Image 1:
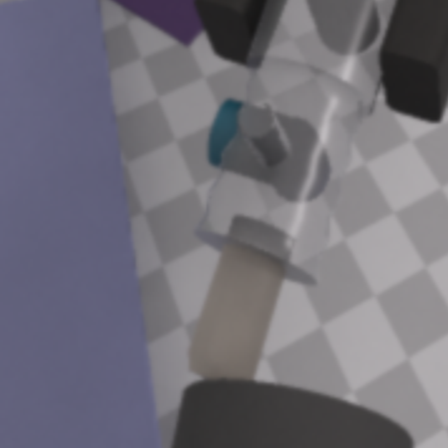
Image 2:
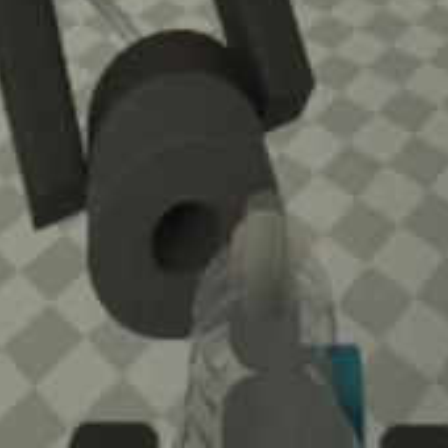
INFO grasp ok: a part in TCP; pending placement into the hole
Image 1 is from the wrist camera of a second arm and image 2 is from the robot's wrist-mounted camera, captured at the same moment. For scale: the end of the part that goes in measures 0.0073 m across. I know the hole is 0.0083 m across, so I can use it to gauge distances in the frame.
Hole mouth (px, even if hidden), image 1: [296, 414]
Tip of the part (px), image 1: [215, 382]
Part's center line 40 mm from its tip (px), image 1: [331, 17]
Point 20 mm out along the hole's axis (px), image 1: [323, 200]
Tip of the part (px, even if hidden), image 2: [264, 236]
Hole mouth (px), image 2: [188, 239]
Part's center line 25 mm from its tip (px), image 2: [264, 422]
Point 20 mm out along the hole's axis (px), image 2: [210, 402]
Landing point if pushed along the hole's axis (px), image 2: [262, 228]
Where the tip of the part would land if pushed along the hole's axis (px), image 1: [212, 398]
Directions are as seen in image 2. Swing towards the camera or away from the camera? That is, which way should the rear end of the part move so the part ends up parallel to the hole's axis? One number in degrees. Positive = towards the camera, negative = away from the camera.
-8
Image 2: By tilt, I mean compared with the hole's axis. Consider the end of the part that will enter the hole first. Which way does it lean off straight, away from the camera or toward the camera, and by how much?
Away from the camera, 8°
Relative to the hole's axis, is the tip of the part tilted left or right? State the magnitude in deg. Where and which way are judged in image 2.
Right, 9°
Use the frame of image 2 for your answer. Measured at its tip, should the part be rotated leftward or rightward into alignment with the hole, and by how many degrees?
Leftward, 9°
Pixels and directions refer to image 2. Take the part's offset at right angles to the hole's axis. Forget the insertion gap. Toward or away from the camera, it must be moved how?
Toward the camera
